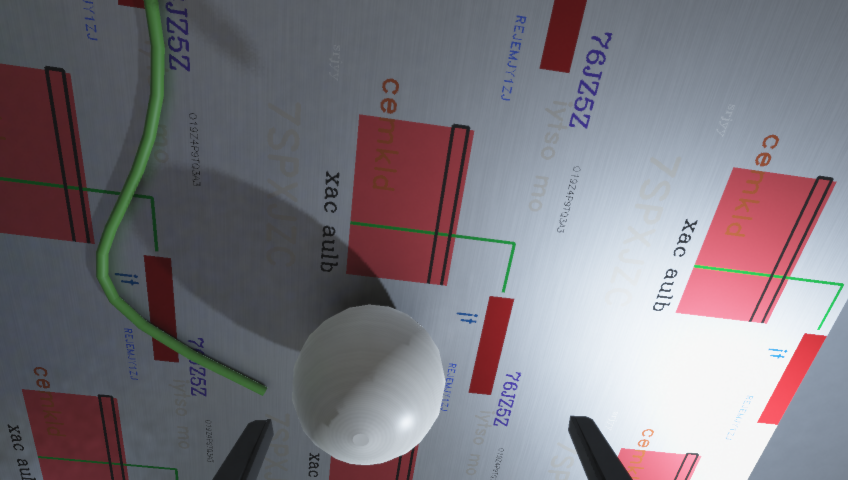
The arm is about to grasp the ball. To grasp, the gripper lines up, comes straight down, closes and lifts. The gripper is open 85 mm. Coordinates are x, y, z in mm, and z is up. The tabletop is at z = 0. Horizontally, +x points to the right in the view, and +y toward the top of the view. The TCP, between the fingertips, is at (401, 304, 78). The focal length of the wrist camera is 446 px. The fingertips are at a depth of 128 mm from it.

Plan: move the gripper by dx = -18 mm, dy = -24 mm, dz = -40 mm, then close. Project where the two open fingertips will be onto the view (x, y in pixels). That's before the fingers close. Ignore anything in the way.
(265, 397) and (483, 394)

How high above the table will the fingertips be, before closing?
38 mm

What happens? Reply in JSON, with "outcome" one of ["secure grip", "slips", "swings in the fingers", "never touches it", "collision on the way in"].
{"outcome": "secure grip"}
